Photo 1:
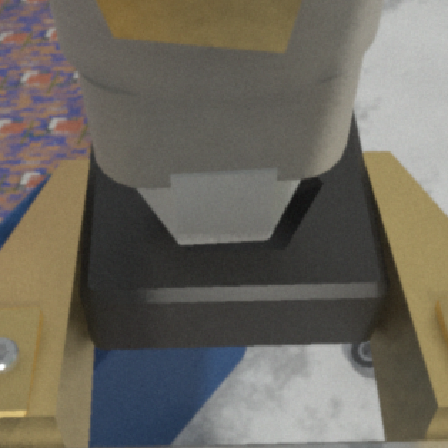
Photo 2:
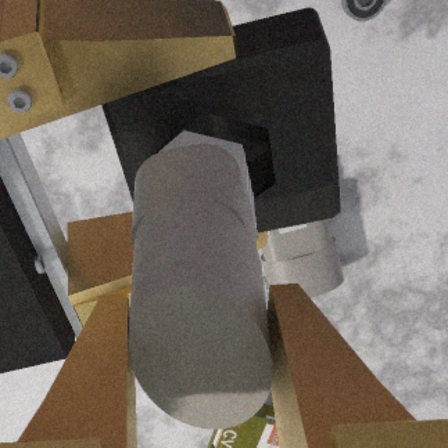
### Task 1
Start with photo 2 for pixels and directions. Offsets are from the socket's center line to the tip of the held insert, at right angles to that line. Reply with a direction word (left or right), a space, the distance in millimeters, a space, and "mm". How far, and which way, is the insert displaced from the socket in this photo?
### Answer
left 4.6 mm
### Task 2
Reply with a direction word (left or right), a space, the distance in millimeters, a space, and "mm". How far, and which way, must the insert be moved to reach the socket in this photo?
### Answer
right 4.6 mm
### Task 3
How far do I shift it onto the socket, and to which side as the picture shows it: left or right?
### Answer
4.6 mm to the right
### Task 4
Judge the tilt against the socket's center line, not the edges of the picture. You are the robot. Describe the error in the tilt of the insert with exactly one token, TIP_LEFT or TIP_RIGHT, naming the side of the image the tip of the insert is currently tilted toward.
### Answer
TIP_RIGHT
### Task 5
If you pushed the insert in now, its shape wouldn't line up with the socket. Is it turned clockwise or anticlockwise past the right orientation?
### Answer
It's turned anticlockwise past it.
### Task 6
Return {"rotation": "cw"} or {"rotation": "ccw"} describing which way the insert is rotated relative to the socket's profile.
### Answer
{"rotation": "ccw"}
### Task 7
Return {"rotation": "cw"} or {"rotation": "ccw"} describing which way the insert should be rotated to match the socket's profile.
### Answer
{"rotation": "cw"}
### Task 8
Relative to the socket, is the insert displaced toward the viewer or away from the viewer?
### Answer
Toward the viewer
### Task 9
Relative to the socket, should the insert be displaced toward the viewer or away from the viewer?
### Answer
Away from the viewer
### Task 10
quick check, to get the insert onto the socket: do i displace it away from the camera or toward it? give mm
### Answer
away from the camera, 2.2 mm
